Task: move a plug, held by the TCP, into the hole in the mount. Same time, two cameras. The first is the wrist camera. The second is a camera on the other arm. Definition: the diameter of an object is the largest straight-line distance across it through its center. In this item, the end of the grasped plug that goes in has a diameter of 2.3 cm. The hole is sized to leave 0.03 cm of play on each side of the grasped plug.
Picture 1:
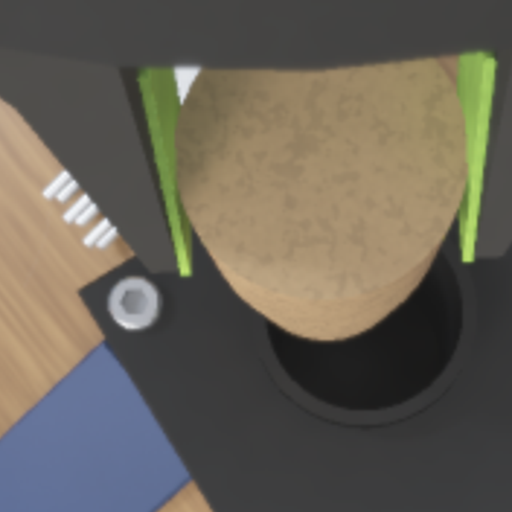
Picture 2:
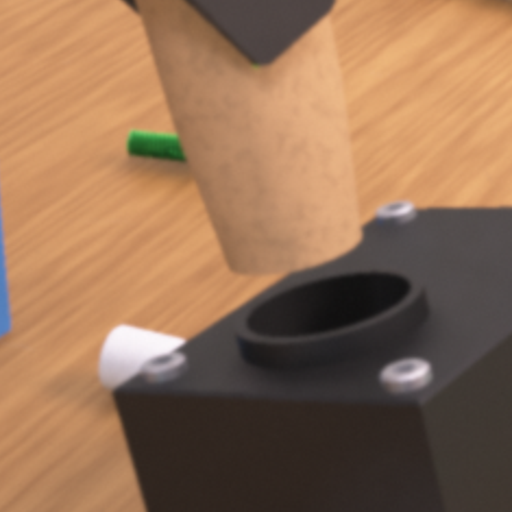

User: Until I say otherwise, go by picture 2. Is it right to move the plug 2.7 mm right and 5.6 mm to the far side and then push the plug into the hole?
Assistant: Yes. It's already straight, so go ahead.
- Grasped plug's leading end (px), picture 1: (326, 257)
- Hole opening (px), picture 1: (364, 312)
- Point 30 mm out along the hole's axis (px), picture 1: (369, 260)
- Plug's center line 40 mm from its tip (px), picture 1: (321, 157)
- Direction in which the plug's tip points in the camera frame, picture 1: [0.00, 0.03, 1.00]
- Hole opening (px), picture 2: (328, 303)
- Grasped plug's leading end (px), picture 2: (294, 249)
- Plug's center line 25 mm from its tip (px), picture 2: (250, 73)
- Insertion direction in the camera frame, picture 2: [0.20, 0.92, 0.33]
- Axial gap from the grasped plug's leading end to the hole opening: 10.5 mm
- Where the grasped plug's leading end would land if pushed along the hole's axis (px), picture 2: (312, 320)
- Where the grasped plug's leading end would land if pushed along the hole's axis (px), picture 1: (327, 276)
